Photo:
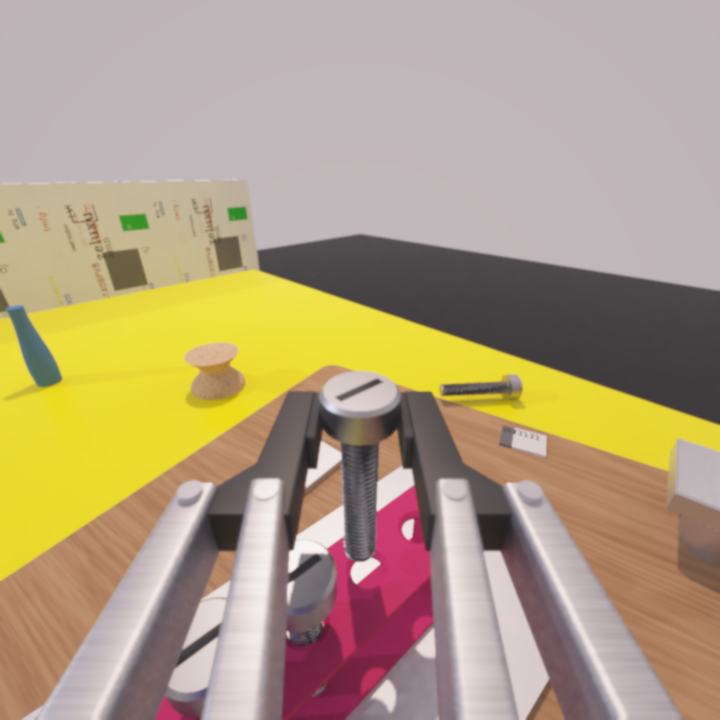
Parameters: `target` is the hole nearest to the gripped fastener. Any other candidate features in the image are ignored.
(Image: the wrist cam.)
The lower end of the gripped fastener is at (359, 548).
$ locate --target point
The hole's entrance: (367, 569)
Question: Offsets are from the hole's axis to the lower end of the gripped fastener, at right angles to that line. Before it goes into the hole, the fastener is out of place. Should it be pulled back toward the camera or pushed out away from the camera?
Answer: Pulled back
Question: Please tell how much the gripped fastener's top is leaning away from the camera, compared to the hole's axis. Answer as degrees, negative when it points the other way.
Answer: 0
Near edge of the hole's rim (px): (367, 586)
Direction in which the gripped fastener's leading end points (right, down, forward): [0.00, 0.88, 0.47]
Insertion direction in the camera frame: [0.00, 0.88, 0.47]
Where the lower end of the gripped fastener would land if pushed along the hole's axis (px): (359, 566)
